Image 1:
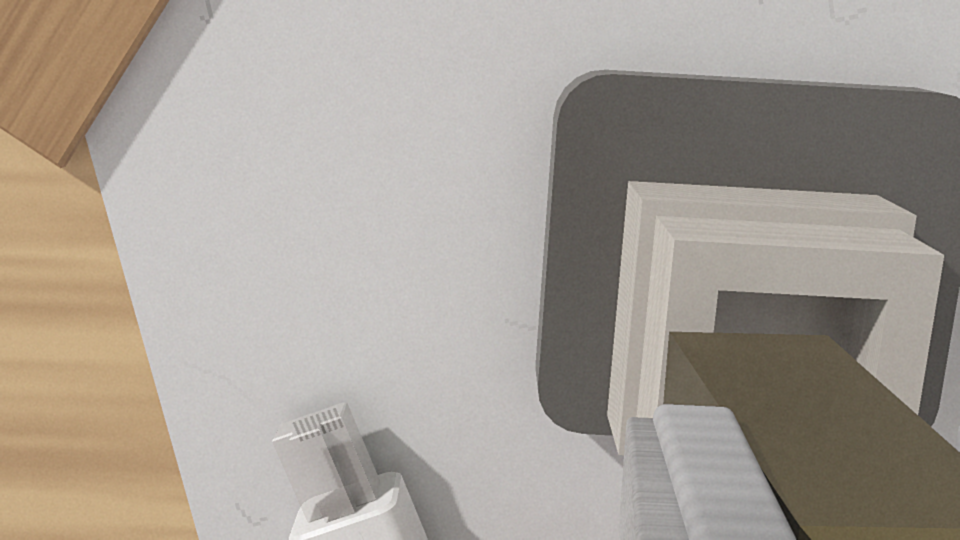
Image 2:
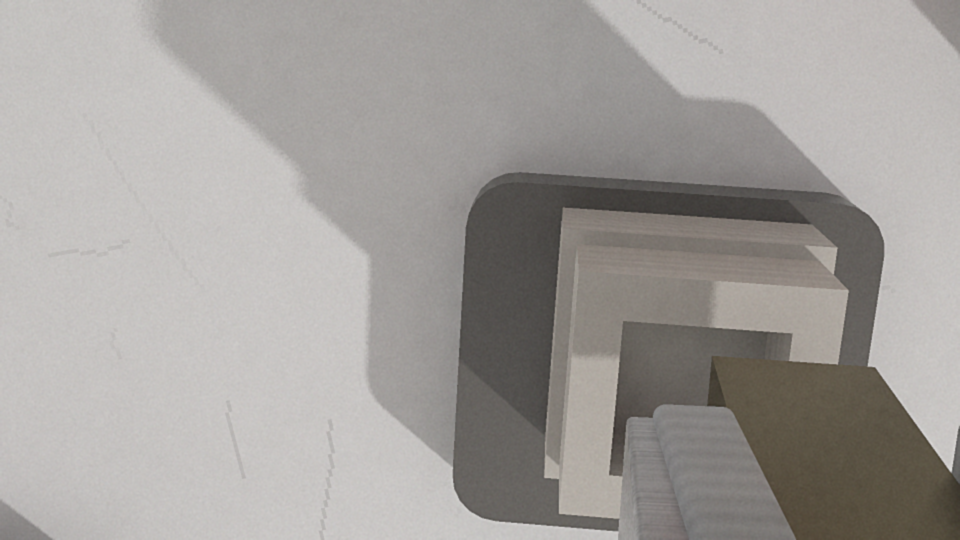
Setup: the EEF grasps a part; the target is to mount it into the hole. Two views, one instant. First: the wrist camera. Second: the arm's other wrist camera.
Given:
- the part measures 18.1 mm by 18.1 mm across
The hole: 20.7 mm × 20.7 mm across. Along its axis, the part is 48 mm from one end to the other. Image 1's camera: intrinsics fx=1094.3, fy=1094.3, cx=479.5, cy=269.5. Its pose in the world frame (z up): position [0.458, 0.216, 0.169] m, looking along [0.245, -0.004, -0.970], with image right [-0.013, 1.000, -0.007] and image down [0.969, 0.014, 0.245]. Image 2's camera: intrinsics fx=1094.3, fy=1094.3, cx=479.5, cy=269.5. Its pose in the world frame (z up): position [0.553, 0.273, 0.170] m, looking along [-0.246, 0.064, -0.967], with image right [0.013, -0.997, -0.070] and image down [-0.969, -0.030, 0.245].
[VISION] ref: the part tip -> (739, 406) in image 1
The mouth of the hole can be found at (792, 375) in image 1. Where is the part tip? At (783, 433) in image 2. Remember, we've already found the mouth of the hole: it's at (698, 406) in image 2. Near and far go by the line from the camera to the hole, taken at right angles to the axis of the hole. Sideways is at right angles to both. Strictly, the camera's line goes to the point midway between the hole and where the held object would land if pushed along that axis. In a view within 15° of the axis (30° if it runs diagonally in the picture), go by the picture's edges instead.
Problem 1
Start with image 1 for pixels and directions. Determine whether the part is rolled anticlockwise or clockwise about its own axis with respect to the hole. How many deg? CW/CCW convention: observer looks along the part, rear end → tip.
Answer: anticlockwise, 1°
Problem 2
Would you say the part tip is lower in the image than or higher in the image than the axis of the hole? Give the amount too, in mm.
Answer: lower, 0.5 mm
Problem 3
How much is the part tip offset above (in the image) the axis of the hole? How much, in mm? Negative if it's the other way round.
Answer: -0.5
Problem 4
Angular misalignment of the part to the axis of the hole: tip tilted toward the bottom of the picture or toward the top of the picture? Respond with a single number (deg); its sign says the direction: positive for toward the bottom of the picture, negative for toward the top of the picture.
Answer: 0
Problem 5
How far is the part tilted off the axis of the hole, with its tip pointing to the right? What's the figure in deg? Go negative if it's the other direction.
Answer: -2
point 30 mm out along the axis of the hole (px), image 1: (875, 479)
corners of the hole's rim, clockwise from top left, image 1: (718, 290), (887, 299), (863, 457), (700, 448)
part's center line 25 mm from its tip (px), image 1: (809, 504)
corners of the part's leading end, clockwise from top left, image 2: (717, 360), (866, 370), (848, 504), (704, 493)
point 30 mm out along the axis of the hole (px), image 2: (736, 517)
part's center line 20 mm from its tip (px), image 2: (815, 511)
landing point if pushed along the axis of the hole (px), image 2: (768, 404)
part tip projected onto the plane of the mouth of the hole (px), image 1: (722, 378)
